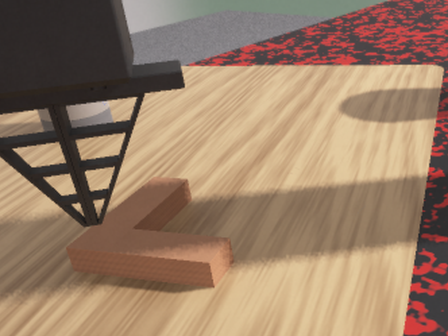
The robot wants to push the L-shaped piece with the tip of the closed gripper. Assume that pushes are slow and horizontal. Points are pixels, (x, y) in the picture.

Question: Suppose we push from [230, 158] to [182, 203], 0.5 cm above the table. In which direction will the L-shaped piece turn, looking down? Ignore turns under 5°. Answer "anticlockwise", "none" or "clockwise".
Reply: none
